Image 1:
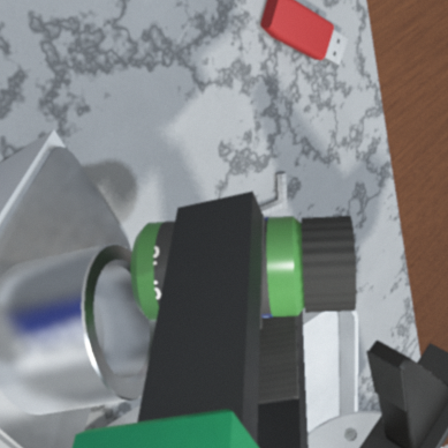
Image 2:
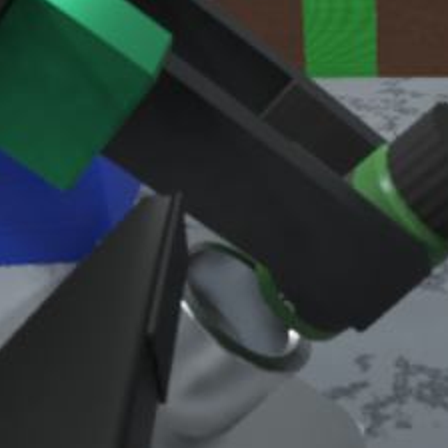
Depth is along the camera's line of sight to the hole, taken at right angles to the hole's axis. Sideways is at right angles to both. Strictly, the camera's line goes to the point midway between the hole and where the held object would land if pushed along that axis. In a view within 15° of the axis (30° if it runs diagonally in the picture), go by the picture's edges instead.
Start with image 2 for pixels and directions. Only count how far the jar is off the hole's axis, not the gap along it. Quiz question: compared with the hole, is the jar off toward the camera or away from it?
Away from it
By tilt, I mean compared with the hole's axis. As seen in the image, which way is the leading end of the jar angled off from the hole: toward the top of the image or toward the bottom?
top
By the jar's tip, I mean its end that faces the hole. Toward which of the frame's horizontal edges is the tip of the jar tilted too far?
Toward the top edge
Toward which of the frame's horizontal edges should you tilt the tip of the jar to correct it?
Toward the bottom edge
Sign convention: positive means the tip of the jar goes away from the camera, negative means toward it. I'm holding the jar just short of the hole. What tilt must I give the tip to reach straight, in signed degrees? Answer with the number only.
-11
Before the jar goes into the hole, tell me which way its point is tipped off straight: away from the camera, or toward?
Away
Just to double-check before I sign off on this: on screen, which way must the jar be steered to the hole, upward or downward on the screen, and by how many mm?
Upward, 7.4 mm
